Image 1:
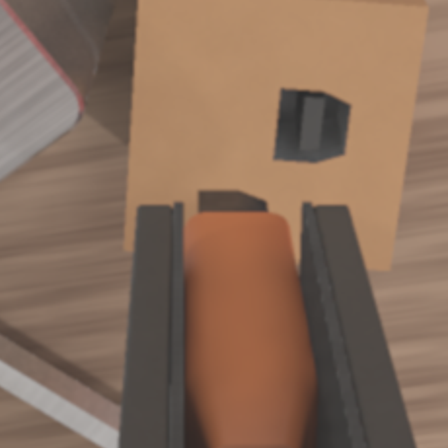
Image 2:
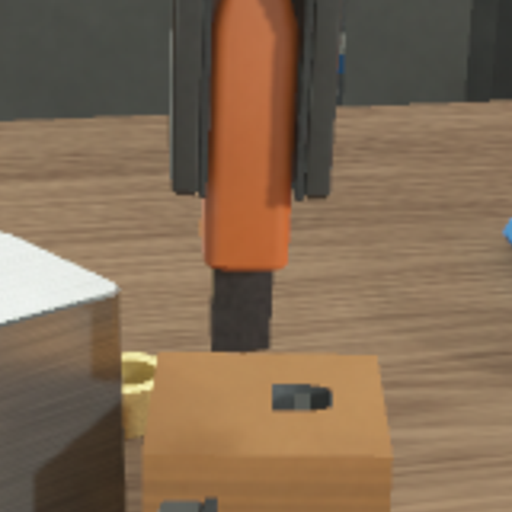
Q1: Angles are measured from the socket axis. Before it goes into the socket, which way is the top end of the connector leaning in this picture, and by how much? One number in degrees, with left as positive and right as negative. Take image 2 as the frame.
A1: -2°

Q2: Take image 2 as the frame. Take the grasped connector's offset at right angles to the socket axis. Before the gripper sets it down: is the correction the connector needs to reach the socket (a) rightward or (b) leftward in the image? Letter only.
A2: a

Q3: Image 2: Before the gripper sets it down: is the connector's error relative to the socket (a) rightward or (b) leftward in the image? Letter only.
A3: b

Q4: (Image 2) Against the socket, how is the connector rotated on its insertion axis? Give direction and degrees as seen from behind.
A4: Anticlockwise 4°

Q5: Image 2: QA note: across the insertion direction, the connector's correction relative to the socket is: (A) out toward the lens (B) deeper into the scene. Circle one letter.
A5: B

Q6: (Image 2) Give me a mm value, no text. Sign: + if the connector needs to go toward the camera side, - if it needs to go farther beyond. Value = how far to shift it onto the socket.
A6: -7.4

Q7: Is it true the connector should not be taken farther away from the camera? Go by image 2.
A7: No
